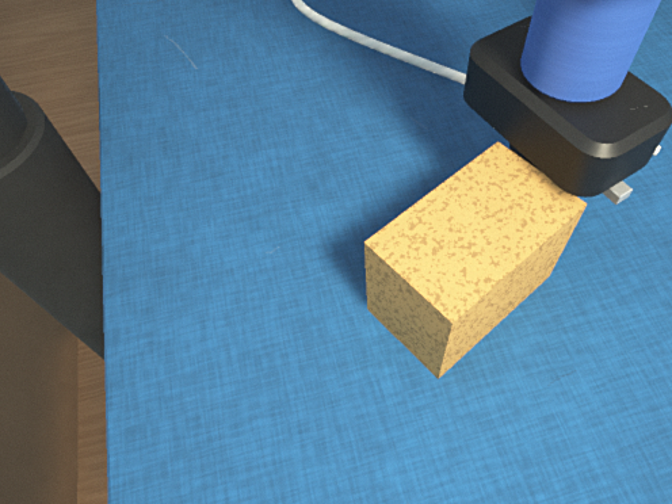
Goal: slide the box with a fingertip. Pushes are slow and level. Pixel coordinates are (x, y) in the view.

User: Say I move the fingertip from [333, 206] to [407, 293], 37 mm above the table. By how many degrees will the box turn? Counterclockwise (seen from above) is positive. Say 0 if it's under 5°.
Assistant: 33
